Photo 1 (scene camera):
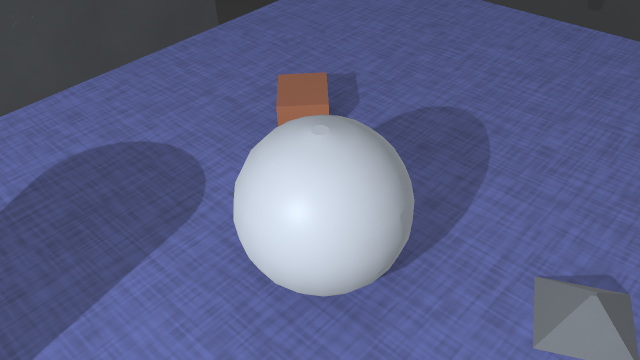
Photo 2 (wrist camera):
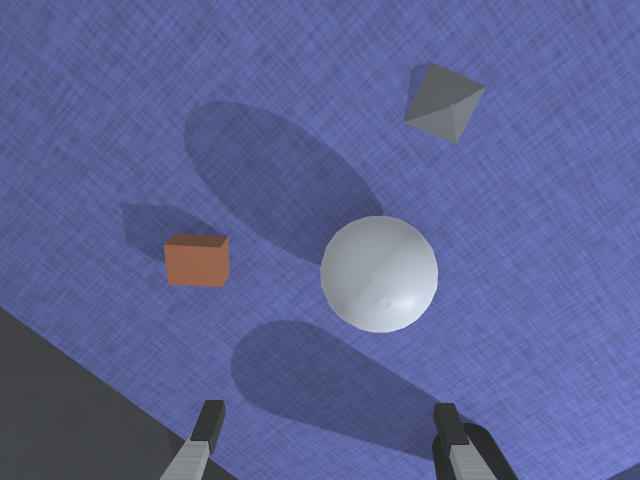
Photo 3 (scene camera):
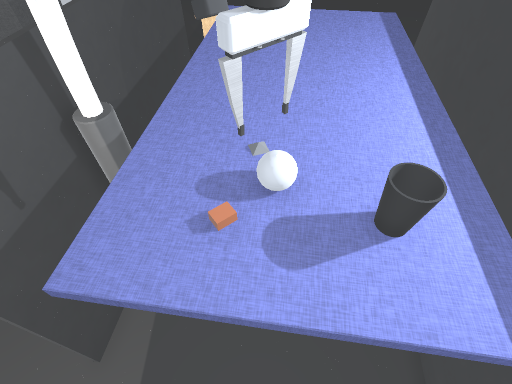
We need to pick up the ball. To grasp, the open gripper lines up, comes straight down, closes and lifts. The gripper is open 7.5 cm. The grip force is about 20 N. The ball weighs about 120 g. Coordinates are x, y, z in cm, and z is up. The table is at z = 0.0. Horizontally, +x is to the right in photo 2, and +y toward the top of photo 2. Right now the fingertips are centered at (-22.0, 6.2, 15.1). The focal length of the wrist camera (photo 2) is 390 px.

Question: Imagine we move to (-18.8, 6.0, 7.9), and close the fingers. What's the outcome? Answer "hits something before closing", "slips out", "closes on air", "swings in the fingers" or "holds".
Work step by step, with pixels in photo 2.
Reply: Open fingertips: (318, 308) and (459, 309)
Their height above the table: 7.9 cm
Way in: clear.
Between the pads: nothing. They close 0.6 cm short of it.
Answer: closes on air
